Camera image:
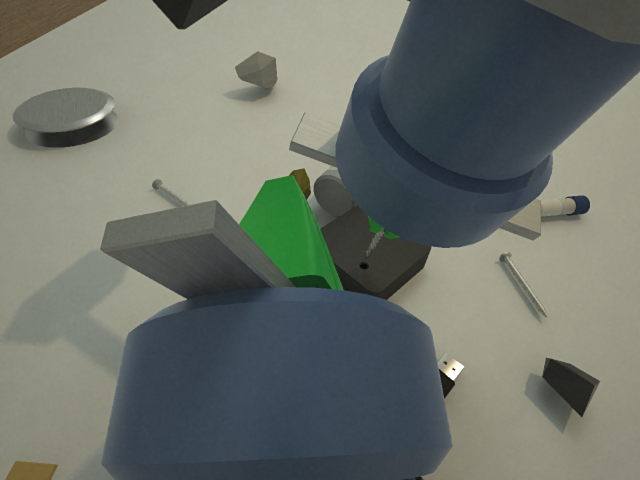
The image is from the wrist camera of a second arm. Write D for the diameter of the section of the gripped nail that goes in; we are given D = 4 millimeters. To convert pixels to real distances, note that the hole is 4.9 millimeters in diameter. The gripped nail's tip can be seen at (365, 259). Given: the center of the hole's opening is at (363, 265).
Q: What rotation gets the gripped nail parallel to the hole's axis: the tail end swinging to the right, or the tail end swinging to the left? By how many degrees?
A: left, 12 deg
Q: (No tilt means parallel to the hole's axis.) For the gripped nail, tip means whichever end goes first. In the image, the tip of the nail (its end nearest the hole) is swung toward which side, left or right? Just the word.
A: left
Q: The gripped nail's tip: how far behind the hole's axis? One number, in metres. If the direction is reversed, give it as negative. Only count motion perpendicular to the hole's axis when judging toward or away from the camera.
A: -0.0002
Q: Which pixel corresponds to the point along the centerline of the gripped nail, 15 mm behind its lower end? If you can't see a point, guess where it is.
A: (374, 243)
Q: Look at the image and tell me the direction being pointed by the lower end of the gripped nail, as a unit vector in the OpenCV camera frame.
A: [-0.26, 0.65, 0.71]
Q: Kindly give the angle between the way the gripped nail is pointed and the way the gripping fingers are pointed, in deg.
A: 15 deg
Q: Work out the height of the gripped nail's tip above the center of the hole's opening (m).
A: 0.0066 m
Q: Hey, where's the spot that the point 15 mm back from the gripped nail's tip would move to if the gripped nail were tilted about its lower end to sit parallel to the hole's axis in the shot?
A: (368, 242)
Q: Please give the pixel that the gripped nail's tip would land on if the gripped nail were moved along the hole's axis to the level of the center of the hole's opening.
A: (364, 265)
